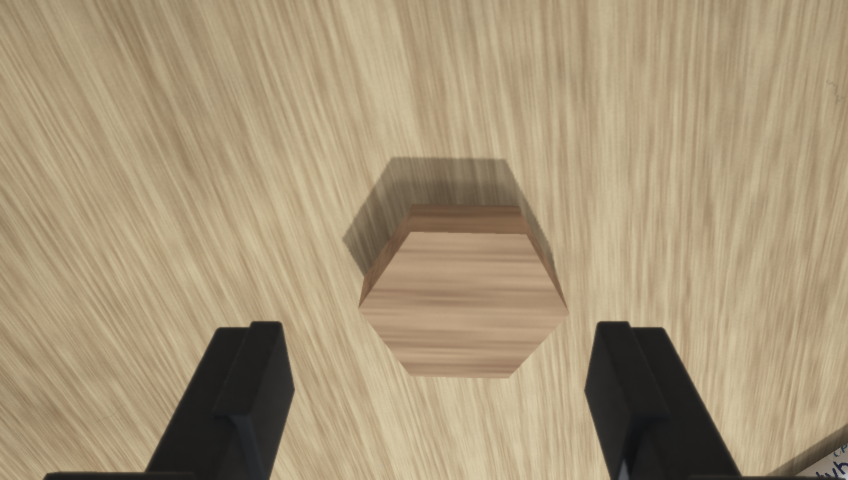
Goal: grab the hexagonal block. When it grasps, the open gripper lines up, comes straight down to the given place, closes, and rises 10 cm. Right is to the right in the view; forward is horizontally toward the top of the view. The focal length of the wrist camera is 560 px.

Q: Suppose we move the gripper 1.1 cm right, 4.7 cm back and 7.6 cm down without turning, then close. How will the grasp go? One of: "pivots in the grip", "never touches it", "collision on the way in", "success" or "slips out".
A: collision on the way in

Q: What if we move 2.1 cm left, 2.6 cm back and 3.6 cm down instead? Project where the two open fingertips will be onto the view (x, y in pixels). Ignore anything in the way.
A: (257, 336) and (475, 336)

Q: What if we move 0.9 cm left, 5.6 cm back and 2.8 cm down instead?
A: (304, 427) and (510, 428)

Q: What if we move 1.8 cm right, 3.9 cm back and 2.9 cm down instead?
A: (389, 386) and (607, 387)

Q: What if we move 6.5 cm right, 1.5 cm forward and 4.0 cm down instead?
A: (567, 207) and (816, 206)

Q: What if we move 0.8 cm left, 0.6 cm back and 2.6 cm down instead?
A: (286, 301) and (532, 301)

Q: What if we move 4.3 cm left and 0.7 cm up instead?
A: (67, 378) and (378, 379)

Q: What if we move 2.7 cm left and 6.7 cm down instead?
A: (250, 205) and (450, 204)
